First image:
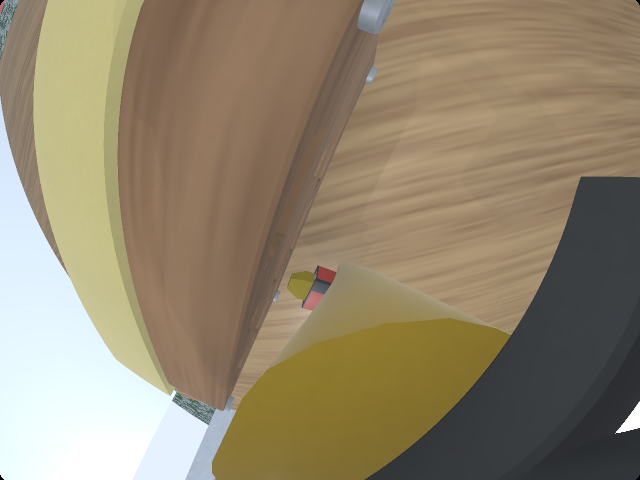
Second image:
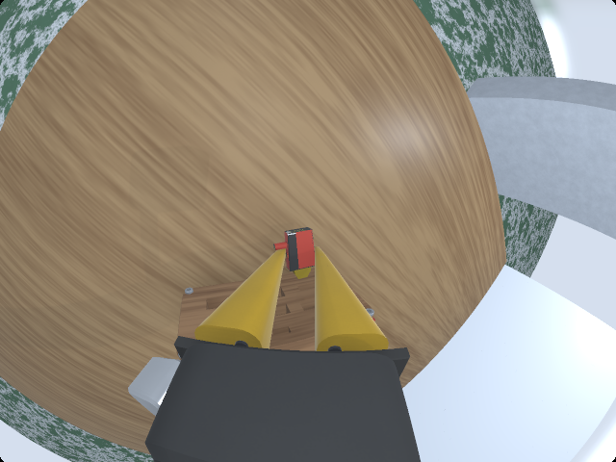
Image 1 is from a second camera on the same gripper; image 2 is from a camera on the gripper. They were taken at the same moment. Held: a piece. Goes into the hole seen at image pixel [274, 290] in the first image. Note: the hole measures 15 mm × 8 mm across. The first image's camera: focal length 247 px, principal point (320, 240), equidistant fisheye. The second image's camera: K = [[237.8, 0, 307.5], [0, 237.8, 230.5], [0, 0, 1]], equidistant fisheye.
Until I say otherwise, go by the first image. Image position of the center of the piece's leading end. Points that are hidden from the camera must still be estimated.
(289, 281)

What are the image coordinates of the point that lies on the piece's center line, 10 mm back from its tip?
(310, 287)

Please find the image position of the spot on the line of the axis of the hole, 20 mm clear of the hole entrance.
(316, 308)

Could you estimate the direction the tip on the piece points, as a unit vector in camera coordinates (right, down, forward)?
[-0.94, -0.32, -0.13]

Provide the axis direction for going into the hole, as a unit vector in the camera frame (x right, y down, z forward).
[-0.91, -0.40, -0.05]

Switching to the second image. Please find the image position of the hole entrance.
(307, 286)

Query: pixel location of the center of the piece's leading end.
(302, 277)

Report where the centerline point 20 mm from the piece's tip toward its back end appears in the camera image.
(300, 253)

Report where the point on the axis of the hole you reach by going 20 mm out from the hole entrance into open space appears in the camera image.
(307, 263)

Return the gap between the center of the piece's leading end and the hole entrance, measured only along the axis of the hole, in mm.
4

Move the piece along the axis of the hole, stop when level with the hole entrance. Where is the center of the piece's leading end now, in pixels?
(302, 281)

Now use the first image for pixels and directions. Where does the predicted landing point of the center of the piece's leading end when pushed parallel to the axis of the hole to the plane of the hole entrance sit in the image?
(280, 277)

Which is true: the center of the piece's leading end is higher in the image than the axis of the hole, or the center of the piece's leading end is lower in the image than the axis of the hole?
higher

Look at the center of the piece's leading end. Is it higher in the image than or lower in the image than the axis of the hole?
higher

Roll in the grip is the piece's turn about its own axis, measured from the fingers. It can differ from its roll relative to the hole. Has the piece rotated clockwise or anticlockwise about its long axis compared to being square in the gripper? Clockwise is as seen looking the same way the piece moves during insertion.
anticlockwise

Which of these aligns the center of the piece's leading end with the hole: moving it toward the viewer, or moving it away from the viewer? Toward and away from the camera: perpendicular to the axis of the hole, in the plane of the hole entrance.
toward

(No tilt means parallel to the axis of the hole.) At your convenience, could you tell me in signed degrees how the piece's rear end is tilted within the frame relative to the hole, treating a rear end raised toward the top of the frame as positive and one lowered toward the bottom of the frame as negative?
+6°

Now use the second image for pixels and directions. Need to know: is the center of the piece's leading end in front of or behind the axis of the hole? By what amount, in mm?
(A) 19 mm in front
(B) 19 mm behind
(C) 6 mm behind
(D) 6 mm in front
C

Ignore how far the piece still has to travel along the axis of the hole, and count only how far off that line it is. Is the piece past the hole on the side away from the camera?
Yes
